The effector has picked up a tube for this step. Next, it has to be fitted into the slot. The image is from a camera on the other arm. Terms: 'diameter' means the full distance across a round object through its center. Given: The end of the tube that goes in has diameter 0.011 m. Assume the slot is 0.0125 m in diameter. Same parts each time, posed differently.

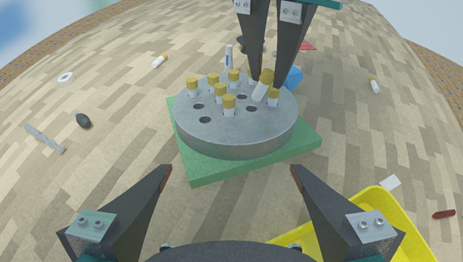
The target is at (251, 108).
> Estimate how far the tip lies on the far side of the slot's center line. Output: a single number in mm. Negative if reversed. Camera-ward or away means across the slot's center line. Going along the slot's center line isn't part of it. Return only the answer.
-2
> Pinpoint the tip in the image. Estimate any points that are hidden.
(256, 98)
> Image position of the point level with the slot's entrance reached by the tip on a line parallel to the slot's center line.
(255, 109)

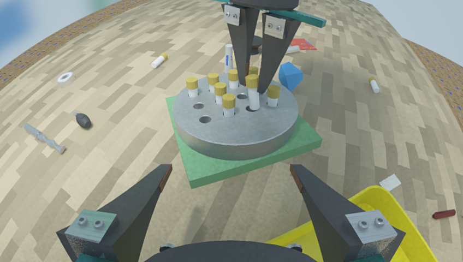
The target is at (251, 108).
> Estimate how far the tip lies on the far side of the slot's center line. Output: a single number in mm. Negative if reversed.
0
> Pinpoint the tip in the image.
(254, 107)
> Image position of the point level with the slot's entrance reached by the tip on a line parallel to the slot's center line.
(254, 108)

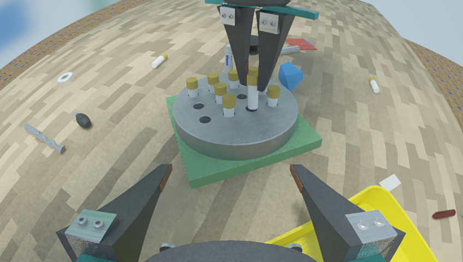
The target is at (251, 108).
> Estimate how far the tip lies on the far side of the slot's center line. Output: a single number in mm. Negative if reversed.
-1
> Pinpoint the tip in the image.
(252, 107)
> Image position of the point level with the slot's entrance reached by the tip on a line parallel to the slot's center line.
(252, 108)

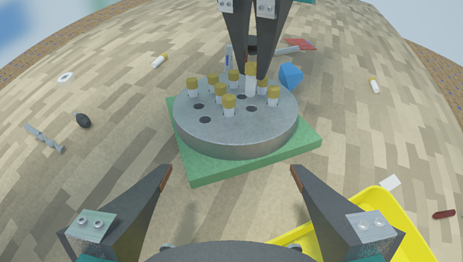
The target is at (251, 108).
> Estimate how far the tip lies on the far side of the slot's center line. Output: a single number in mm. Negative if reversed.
9
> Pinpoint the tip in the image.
(249, 94)
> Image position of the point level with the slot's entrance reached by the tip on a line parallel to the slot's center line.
(249, 103)

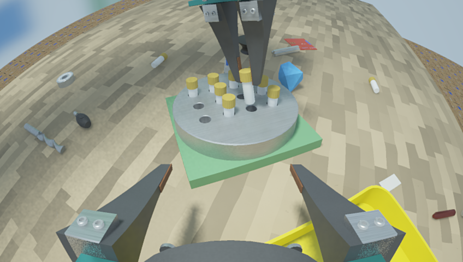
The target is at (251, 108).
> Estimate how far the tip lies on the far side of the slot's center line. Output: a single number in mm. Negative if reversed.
-1
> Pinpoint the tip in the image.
(249, 102)
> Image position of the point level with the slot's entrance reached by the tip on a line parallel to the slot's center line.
(249, 108)

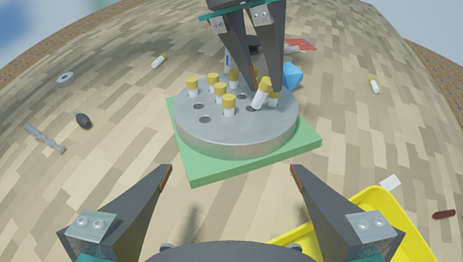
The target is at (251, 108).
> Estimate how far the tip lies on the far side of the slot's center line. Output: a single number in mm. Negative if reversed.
0
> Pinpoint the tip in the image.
(255, 106)
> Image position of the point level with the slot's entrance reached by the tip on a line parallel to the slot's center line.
(255, 108)

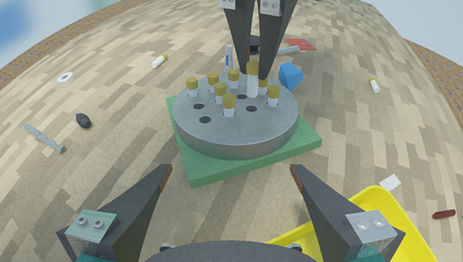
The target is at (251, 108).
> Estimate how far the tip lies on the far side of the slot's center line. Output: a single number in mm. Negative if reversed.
0
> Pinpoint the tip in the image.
(252, 95)
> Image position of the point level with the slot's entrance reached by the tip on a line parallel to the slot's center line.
(251, 108)

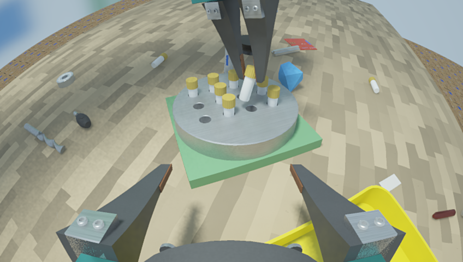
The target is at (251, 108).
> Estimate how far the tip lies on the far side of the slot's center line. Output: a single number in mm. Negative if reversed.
-1
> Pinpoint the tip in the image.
(243, 99)
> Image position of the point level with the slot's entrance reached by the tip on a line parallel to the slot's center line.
(243, 108)
